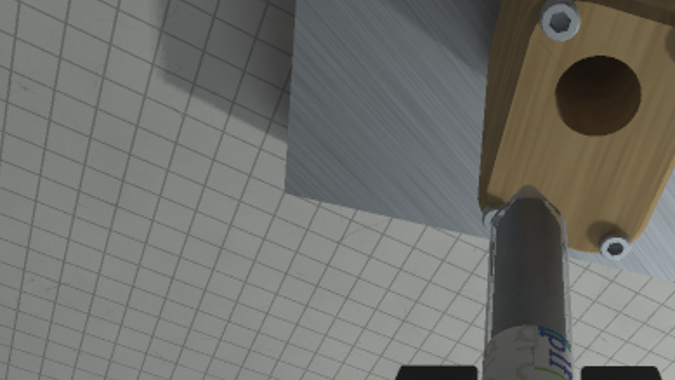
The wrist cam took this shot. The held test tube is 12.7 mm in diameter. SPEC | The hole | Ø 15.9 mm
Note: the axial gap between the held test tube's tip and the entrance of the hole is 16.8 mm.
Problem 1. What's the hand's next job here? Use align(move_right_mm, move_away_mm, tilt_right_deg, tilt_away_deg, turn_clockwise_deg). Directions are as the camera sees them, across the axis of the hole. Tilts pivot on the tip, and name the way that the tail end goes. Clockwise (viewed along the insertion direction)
align(13.2, -8.0, 0, 2, 0)
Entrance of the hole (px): [597, 97]
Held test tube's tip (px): [528, 192]
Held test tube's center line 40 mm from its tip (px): [528, 348]
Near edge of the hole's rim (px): [597, 55]
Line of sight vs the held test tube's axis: 32.7 degrees
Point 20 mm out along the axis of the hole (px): [604, 159]
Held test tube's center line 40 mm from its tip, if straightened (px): [527, 356]
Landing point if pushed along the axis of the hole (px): [528, 140]
